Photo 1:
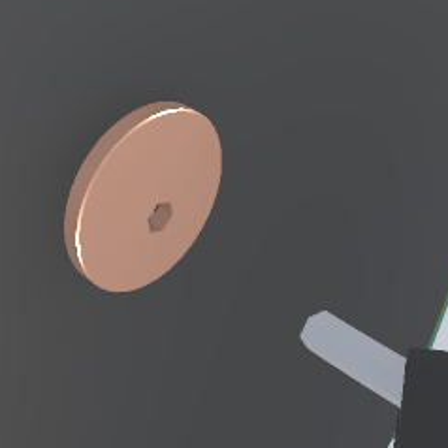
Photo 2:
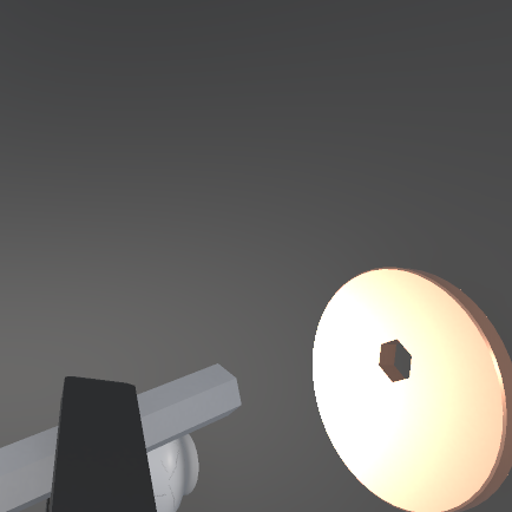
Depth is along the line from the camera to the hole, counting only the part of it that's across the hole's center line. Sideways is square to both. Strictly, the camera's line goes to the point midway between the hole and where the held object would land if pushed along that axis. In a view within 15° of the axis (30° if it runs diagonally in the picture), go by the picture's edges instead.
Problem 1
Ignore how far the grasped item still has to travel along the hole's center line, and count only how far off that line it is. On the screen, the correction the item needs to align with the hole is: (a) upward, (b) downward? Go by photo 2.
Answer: (a) upward

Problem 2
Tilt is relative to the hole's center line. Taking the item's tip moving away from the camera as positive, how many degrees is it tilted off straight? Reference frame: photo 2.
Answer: 6°

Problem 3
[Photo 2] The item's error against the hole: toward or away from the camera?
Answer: Toward

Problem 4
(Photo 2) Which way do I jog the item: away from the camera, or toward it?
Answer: away

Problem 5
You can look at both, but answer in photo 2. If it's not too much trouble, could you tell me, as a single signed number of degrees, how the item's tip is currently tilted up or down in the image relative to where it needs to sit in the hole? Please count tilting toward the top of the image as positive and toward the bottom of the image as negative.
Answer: +15°

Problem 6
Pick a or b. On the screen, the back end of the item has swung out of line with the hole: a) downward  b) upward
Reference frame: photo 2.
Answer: a

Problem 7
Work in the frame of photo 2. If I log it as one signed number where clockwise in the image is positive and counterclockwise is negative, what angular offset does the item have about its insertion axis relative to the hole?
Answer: -14°
